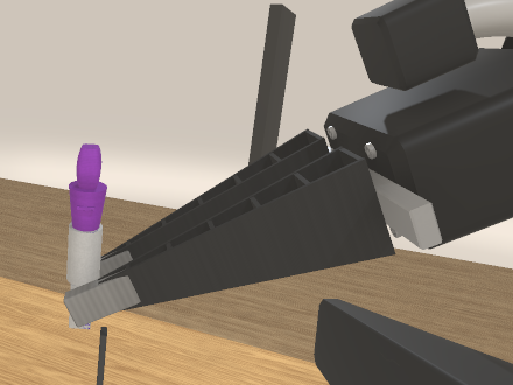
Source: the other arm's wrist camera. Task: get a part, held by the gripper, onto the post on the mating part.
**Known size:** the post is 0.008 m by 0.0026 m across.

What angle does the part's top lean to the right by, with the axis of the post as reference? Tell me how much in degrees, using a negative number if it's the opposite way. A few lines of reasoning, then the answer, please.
Bottom at (80, 319)
50 mm back along its center line: (87, 195)
If it were straight, that would be at (89, 191)
The difference has a component of 0.9 px to the left
At about 2.8 px/mm, that's 0.9 / 2.8 = 0.3 mm
Its top leans asin(0.3 / 50) = 0° that way
Final answer: 0

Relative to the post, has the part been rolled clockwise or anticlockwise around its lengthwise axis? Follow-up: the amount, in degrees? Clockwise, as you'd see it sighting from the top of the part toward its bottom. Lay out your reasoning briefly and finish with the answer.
Across its bottom, its midline runs from (70, 319) to (91, 320)
Matched to the post, that would run from (70, 319) to (91, 320)
So it's rolled about 0°
Final answer: 0°

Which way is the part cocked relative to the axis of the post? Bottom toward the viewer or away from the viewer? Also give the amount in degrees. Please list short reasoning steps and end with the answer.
Bottom at (80, 319)
50 mm back along its center line: (87, 195)
If it were straight, that would be at (89, 191)
The difference has a component of 3.1 px toward the viewer
At about 0.53 px/mm, that's 3.1 / 0.53 = 5.8 mm
Its top leans asin(5.8 / 50) = 7° that way, so its bottom points away from the viewer
Final answer: 7° away

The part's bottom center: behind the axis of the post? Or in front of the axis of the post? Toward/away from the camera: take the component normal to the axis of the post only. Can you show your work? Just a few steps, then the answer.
Bottom at (80, 319), post at (103, 331)
Gap along the axis ≈ 1.2 mm
Pushed straight on, it lands at (80, 322)
Its miss has a component of 6.5 px away from the viewer
Scale that way ≈ 1.1 px/mm
Offset = 6.5 / 1.1 = 5.9 mm
Final answer: behind

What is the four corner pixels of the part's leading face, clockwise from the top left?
(71, 310), (92, 311), (90, 329), (68, 328)

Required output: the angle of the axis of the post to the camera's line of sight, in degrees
65

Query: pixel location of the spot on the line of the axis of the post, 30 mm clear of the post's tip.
(109, 254)
